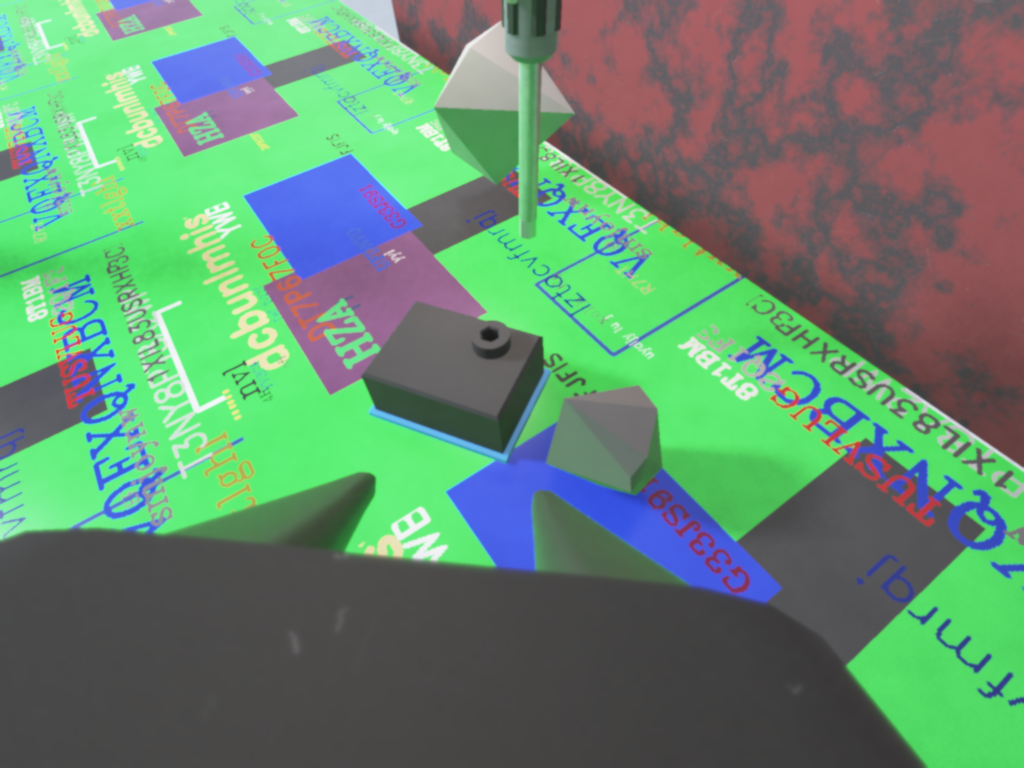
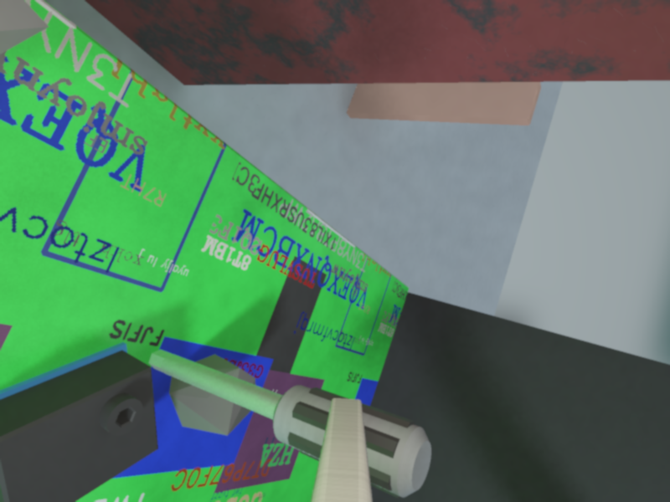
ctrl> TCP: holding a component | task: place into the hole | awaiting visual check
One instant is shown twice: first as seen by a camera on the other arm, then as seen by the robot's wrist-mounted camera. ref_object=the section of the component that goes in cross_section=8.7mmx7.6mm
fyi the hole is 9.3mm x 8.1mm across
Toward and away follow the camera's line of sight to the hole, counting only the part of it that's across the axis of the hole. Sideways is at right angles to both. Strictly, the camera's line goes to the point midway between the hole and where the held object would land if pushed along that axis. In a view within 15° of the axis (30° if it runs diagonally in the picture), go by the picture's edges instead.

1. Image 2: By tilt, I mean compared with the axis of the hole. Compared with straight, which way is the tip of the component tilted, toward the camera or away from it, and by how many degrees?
Away from the camera, 4°
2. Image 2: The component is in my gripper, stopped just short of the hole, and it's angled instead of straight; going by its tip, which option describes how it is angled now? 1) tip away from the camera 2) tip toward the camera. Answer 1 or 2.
1
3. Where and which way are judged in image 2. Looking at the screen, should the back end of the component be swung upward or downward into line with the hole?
downward
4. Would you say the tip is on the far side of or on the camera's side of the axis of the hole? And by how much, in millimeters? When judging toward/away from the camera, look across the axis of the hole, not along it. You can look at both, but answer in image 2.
camera's side, 32.4 mm
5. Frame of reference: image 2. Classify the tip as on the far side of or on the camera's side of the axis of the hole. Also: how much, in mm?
camera's side, 32.4 mm
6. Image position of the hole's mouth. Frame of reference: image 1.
[490, 334]
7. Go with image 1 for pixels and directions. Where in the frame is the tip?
[527, 235]
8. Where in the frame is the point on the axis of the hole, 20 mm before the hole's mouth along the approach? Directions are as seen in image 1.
[486, 304]
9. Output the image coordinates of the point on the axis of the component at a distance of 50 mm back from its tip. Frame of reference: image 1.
[529, 131]
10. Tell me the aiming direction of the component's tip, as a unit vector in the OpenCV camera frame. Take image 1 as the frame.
[0.01, 0.67, 0.74]
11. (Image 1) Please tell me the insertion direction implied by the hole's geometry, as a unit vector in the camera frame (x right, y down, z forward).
[0.06, 0.60, 0.80]
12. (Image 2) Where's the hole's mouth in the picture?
[125, 417]
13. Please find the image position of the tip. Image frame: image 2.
[156, 358]
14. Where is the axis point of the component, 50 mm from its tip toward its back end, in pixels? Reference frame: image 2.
[232, 389]
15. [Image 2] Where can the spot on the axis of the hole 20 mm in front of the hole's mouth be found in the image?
[148, 433]
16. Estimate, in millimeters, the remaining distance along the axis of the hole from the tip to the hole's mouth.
27.6 mm
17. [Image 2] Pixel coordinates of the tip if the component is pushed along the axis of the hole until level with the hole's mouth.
[123, 339]
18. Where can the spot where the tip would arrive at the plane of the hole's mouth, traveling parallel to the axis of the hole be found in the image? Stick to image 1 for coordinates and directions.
[529, 278]
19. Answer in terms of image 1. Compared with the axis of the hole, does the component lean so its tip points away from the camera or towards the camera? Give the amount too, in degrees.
towards, 5°
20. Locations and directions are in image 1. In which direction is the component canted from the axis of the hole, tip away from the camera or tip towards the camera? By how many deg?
towards, 5°
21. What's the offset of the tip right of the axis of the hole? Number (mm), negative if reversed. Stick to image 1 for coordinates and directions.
22.0
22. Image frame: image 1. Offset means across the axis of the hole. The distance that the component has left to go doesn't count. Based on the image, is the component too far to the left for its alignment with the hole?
No
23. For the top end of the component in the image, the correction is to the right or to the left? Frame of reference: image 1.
left
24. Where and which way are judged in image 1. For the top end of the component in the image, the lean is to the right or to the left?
right
